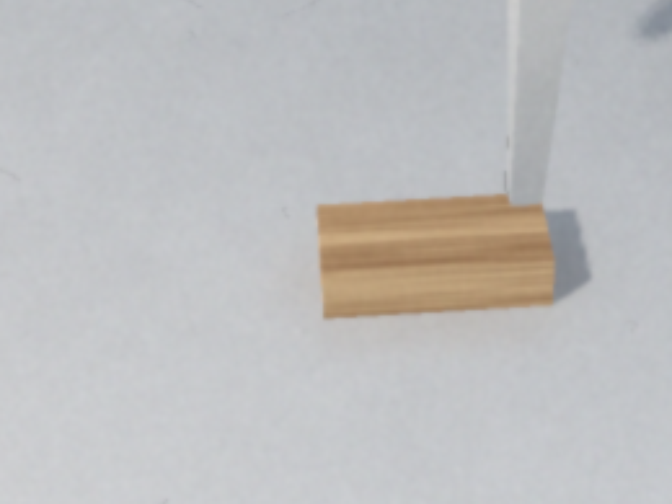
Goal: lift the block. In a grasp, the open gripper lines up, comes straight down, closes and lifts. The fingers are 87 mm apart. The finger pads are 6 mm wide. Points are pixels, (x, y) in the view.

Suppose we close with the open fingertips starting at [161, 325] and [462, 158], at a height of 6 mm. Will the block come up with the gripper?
No
